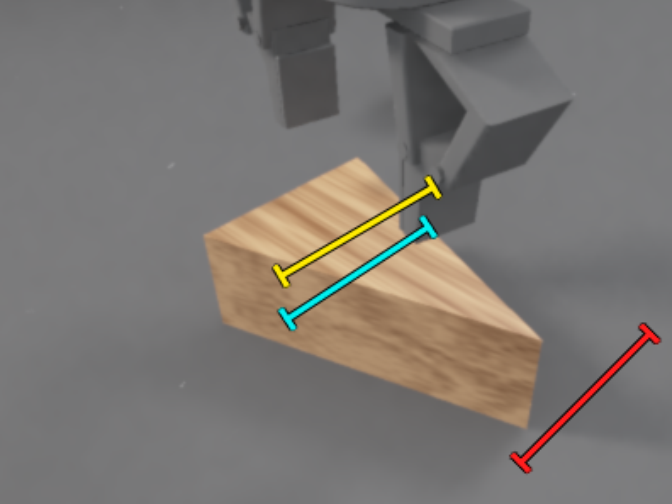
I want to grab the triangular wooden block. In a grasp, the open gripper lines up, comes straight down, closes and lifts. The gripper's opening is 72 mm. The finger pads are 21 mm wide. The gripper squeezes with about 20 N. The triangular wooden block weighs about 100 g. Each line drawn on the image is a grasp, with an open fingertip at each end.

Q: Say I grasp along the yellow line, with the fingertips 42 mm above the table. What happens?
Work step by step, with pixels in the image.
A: Open fingertips: (281, 276) and (433, 187)
Way in: clear.
Between the pads: nothing. They close 3 mm short of it.
Answer: The fingers miss it, and close on air.
